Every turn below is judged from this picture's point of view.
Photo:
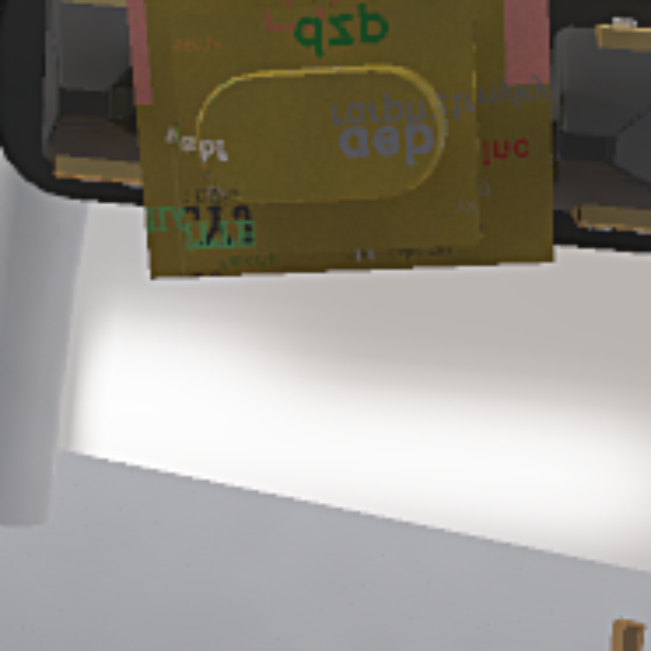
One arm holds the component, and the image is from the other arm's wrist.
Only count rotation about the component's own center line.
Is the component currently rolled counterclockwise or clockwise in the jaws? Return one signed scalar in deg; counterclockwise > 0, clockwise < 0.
8
